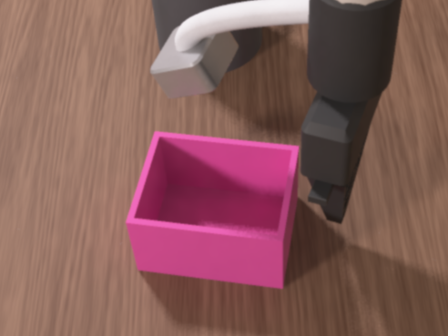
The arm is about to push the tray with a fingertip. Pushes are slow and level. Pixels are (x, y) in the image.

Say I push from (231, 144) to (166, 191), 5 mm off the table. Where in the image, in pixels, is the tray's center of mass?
(218, 213)

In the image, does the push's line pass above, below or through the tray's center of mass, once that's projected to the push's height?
Above it

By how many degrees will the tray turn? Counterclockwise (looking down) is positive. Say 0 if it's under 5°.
32
